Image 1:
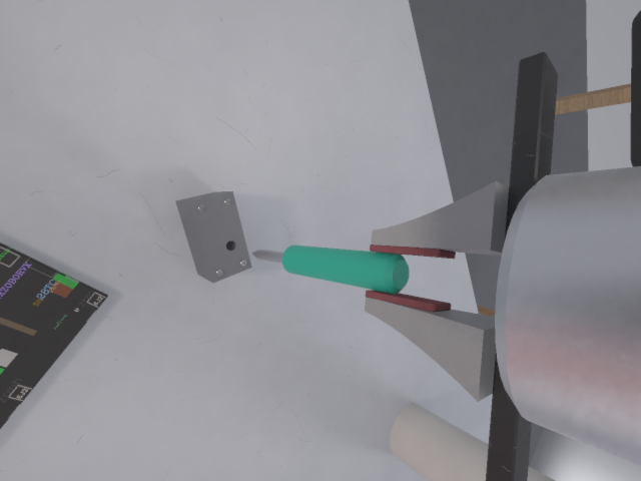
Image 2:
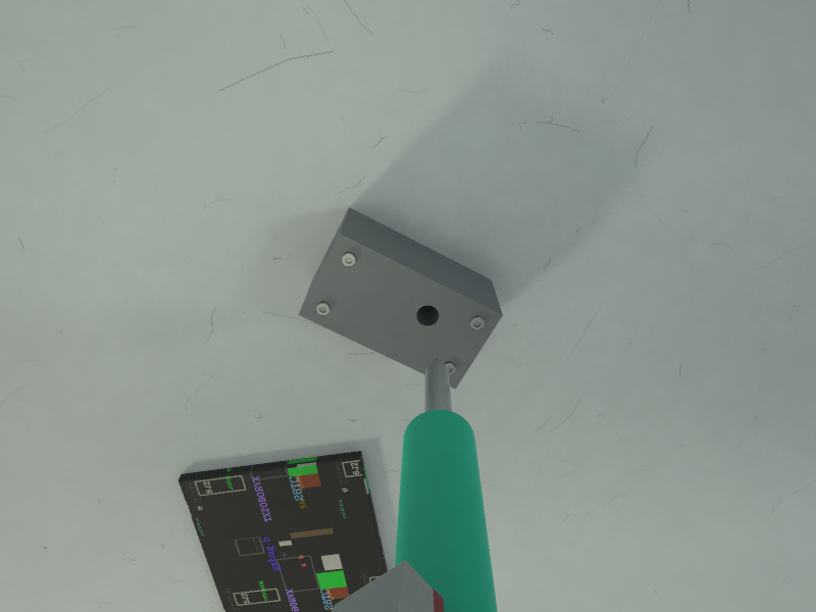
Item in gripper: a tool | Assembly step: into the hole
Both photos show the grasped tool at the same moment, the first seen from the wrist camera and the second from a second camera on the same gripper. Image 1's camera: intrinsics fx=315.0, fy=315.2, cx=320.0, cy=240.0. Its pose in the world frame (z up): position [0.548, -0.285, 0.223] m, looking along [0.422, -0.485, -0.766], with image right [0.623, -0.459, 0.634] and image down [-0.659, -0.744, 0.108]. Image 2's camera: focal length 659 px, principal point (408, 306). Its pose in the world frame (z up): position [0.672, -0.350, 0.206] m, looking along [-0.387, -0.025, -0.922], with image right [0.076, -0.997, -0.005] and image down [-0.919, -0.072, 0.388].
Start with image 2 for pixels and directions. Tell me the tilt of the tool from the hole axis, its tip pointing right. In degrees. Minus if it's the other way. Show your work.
Tip at (436, 359)
50 mm back along its center line: (439, 468)
If it were straight, that would be at (446, 485)
The difference has a component of 5.3 px left
At about 5.49 px/mm, that's 5.3 / 5.49 = 1.0 mm
Its tail end leans asin(1.0 / 50) = 1° that way, so its tip points right
Answer: 1

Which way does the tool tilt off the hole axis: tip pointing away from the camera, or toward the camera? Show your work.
Tip at (436, 359)
50 mm back along its center line: (439, 468)
If it were straight, that would be at (446, 485)
The difference has a component of 16.4 px toward the camera
At about 4.5 px/mm, that's 16.4 / 4.5 = 3.6 mm
Its tail end leans asin(3.6 / 50) = 4° that way, so its tip points away from the camera
Answer: away

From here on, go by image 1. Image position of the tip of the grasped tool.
(252, 253)

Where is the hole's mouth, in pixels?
(231, 245)

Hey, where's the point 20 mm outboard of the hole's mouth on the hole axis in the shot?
(245, 249)

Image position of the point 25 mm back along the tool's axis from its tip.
(276, 256)

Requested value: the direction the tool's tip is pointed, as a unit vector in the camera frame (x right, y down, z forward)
[-0.66, -0.04, 0.75]

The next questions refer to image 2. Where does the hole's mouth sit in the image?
(427, 315)

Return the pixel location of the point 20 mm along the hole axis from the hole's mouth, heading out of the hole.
(429, 346)

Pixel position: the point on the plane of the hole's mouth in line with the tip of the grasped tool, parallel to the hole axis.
(433, 315)

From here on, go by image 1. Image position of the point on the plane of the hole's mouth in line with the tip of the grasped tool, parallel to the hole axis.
(232, 247)
